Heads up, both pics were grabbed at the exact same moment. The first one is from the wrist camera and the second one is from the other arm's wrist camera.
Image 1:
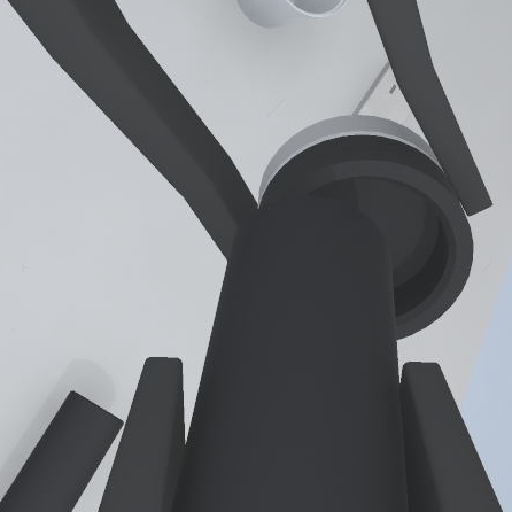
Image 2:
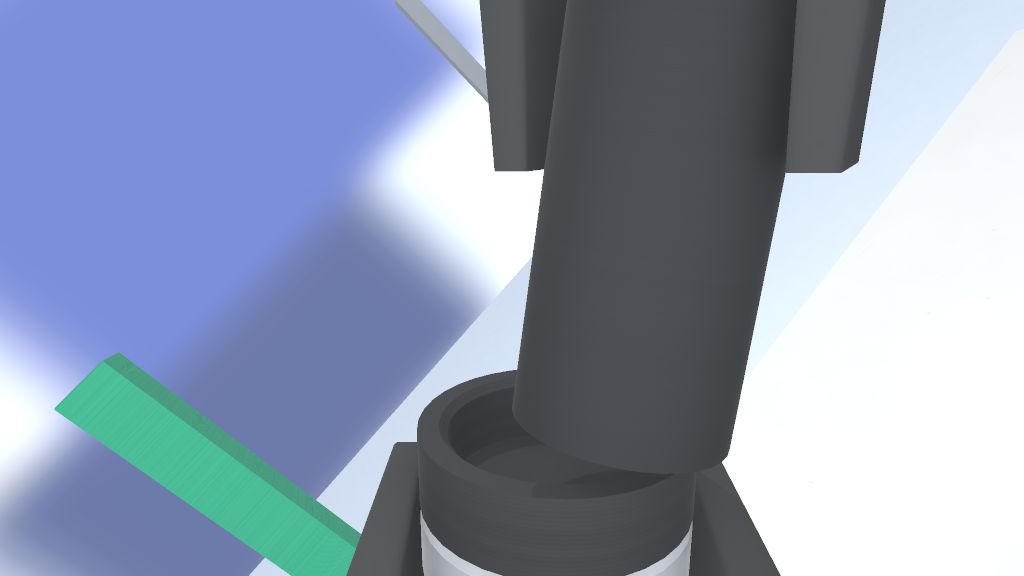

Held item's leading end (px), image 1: (309, 261)
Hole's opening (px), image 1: (362, 258)
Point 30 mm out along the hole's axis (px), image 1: (381, 366)
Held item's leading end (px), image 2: (618, 421)
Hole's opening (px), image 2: (556, 419)
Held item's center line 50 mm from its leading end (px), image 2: (682, 40)
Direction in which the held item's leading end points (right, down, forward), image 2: [-0.13, 0.98, 0.18]
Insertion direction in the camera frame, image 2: [0.00, 0.97, 0.24]
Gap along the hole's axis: 2.7 mm
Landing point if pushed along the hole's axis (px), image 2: (617, 438)
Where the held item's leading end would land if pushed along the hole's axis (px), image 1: (309, 253)

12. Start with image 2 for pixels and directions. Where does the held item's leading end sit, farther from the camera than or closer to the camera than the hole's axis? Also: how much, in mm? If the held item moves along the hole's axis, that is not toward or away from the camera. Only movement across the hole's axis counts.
Closer, 4.8 mm

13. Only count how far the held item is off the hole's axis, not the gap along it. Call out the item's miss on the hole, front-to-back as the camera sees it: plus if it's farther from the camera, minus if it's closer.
-4.8 mm

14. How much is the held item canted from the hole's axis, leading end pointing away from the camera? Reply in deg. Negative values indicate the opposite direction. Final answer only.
-5
